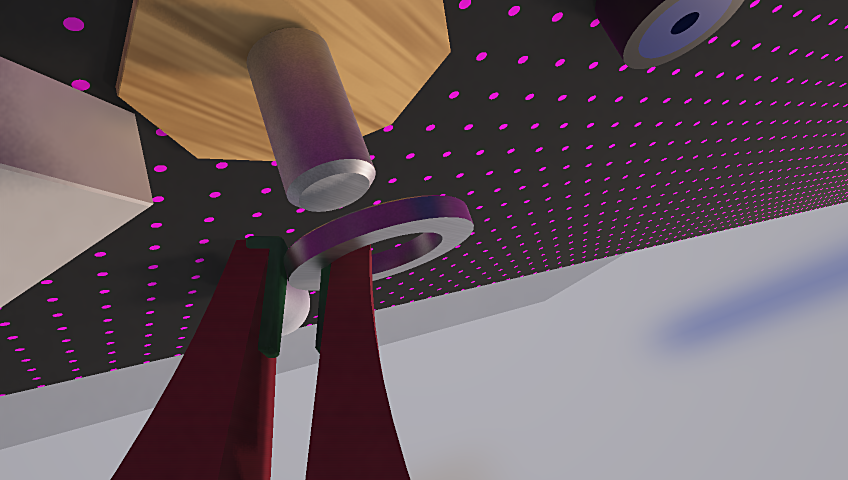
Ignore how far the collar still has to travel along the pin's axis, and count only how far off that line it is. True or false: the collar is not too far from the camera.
True
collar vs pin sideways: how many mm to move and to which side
5.3 mm, left
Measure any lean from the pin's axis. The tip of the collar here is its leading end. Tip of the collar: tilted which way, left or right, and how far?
2.4° to the right
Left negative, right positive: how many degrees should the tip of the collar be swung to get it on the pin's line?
-2.4°
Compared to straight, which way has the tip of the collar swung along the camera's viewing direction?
Toward the camera
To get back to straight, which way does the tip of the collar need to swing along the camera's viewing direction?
Away from the camera
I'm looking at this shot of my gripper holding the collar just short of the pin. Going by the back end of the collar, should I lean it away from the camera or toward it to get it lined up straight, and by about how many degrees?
Toward the camera, 4.6°
